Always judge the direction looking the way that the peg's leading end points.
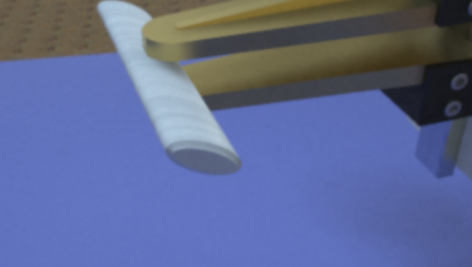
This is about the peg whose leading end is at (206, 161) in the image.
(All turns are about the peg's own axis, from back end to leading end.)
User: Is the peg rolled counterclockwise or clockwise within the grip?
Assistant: Counterclockwise

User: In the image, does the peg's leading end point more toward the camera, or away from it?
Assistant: Toward
